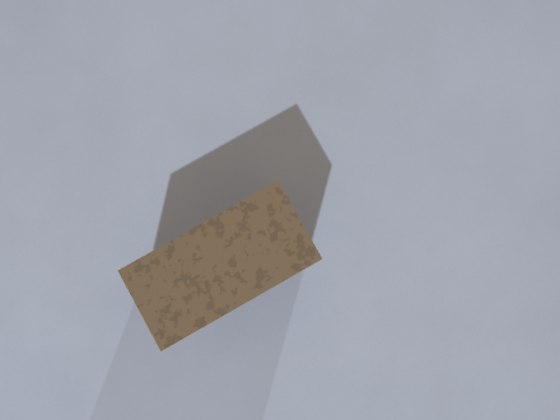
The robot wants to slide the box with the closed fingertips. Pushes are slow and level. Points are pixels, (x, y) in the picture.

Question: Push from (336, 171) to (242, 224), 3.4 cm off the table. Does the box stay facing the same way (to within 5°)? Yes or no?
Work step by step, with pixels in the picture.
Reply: In the picture, it goes mostly left.
The center of mass is at (225, 259).
The push's line passes above the center of mass.
Pushing left, above the center of mass, turns it counterclockwise.
Answer: No
